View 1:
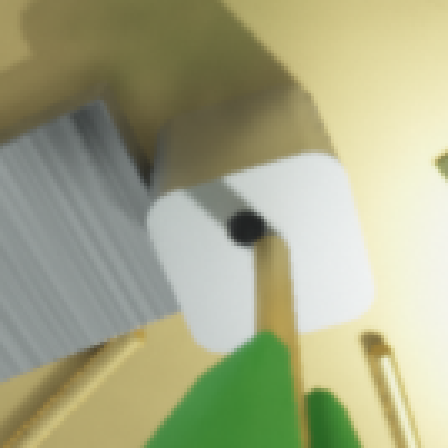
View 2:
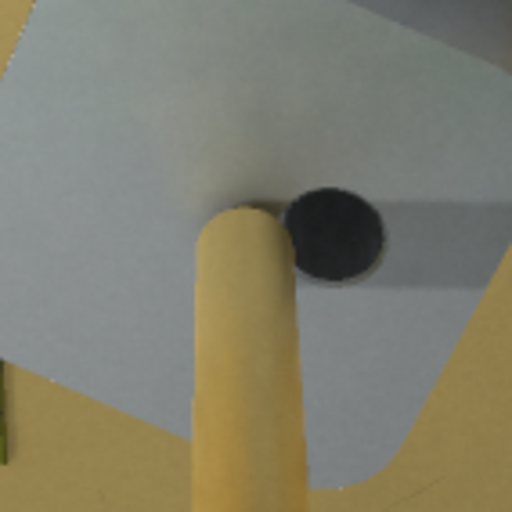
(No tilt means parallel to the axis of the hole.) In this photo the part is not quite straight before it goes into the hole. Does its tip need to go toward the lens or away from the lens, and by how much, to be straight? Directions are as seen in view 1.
Toward the lens, 5°
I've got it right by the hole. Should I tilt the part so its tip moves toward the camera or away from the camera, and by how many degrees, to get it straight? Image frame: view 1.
Tip toward the camera, 5°
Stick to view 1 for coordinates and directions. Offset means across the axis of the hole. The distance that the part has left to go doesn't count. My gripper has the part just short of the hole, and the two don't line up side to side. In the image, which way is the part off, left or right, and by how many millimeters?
Right, 3.8 mm
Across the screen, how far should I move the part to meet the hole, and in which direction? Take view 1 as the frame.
3.8 mm to the left
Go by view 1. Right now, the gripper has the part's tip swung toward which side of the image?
Right
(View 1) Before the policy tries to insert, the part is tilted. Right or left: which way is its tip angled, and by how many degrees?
Right, 3 degrees
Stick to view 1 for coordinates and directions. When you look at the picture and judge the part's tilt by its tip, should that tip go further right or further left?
The tip should go further left.
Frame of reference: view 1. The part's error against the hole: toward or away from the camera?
Away
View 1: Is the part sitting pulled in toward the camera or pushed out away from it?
Pushed out away from the camera, 4.8 mm.
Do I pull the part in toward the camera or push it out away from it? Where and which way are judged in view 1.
Pull it in toward the camera, 4.8 mm.
